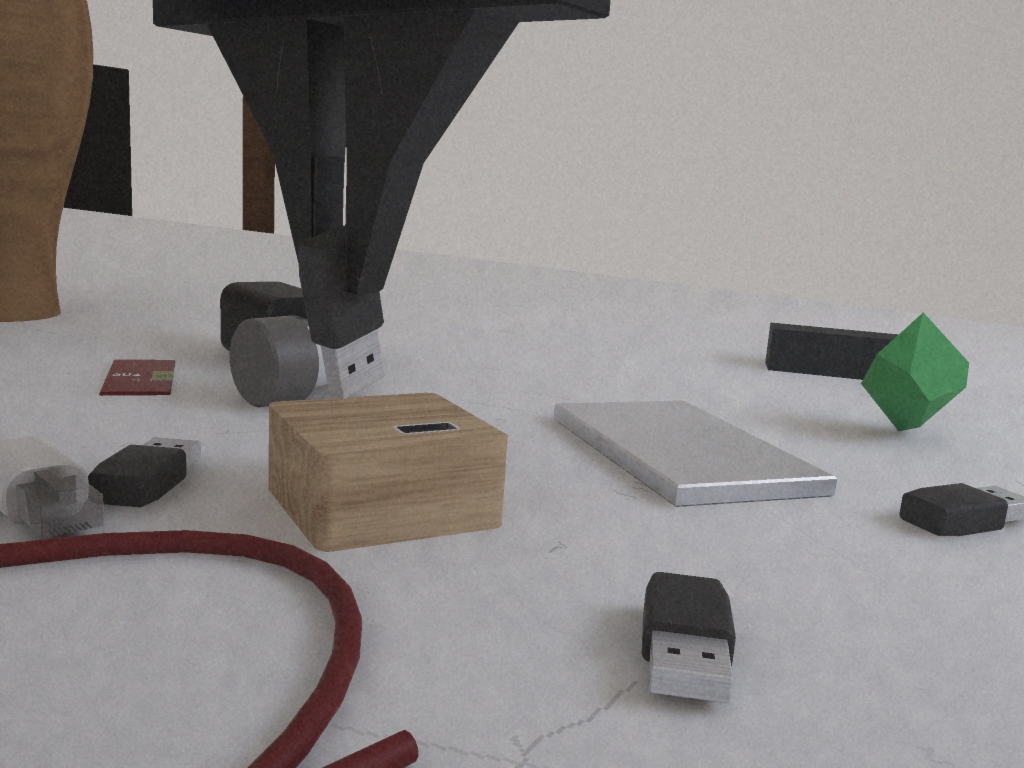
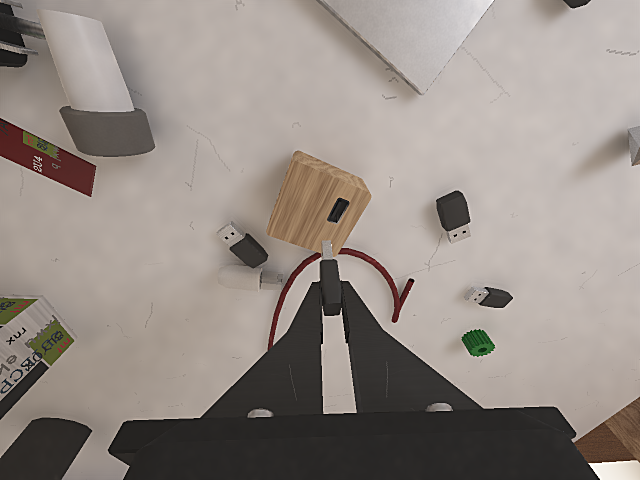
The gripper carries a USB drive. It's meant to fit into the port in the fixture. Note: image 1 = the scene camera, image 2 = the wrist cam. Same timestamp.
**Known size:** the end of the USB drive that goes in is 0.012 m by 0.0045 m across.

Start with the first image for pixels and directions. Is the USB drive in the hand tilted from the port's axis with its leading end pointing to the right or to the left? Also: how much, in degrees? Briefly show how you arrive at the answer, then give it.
Leading end at [357, 385]
30 mm back along its center line: [334, 249]
If it were straight, that would be at [361, 241]
The difference has a component of 25.3 px to the left
At about 5.13 px/mm, that's 25.3 / 5.13 = 4.9 mm
Its tail end leans asin(4.9 / 30) = 9° that way, so its leading end points to the right
=> Right, 9 degrees
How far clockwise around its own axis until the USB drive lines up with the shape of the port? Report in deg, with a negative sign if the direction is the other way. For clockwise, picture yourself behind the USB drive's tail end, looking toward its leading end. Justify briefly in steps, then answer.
Across its leading end, its midline runs from [336, 397] to [377, 374]
Matched to the port, that would run from [330, 393] to [384, 377]
So it's rolled about 24° anticlockwise
=> 24
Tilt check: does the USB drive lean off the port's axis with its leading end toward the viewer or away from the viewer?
Away
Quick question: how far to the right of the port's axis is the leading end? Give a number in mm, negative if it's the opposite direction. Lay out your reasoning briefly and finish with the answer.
Leading end at [357, 385], port at [426, 428]
Gap along the axis ≈ 10.4 mm
Pushed straight in, it lands at [356, 433]
Its miss has a component of 70.5 px to the left
Scale that way ≈ 4.68 px/mm
Offset = 70.5 / 4.68 = 15.1 mm
=> -15.1
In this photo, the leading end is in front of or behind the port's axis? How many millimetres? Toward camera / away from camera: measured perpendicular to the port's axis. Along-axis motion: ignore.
In front, 6.2 mm
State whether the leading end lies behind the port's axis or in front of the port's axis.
In front
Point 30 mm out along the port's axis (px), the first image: [433, 292]
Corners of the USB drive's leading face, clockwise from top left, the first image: [329, 395], [370, 371], [385, 376], [344, 400]
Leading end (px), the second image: [325, 247]
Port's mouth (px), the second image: [338, 211]
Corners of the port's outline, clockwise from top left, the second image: [339, 198], [348, 202], [337, 223], [328, 219]
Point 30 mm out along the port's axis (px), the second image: [345, 245]
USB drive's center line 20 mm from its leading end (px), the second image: [329, 282]
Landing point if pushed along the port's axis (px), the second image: [324, 236]
